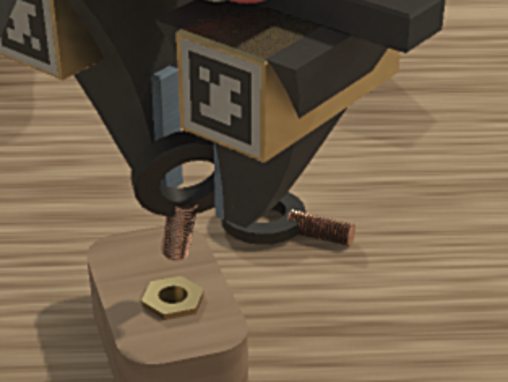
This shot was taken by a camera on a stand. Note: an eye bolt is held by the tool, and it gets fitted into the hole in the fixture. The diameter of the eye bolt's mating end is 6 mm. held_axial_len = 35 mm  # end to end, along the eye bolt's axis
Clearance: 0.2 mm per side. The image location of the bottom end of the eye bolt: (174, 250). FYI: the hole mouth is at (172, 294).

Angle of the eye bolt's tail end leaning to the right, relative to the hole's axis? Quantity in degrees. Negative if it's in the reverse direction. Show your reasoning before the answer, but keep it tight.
Tip at (174, 250)
30 mm back along its center line: (192, 153)
If it were straight, that would be at (167, 119)
The difference has a component of 22.5 px to the right
At about 5.38 px/mm, that's 22.5 / 5.38 = 4.2 mm
Its tail end leans asin(4.2 / 30) = 8° that way, so its tip points to the left
So: 8
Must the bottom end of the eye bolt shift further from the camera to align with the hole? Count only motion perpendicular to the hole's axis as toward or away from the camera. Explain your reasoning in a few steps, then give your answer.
Tip at (174, 250), hole at (172, 294)
Gap along the axis ≈ 10.8 mm
Pushed straight in, it lands at (177, 291)
Its miss has a component of 2.7 px further from the camera
Scale that way ≈ 2.86 px/mm
Offset = 2.7 / 2.86 = 0.9 mm
So: No
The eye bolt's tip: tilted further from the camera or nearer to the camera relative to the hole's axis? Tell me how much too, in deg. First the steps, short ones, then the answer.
If it were straight, the eye bolt would be seen about 55° from end-on
It's seen about 37° from end-on
Its tail end leans 55 - 37 = 18° nearer to the camera, so its tip points further from the camera
So: 18° further
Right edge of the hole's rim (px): (187, 293)
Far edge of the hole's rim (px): (172, 285)
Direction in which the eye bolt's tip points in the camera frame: [-0.18, 0.51, 0.84]
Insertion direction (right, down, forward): [-0.01, 0.76, 0.65]
